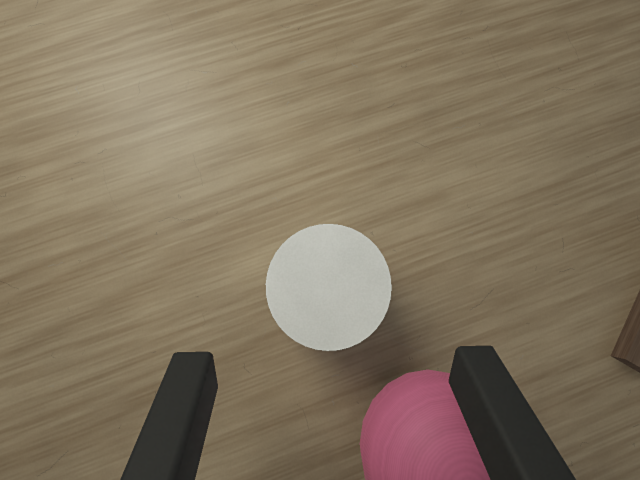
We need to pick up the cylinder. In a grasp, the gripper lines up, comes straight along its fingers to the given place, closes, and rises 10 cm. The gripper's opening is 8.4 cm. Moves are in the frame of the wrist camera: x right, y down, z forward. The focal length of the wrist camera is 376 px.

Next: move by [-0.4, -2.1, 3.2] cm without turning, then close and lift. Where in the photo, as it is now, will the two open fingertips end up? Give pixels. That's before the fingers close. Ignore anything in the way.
[227, 296] and [416, 293]

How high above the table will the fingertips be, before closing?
2.6 cm

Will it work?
Yes
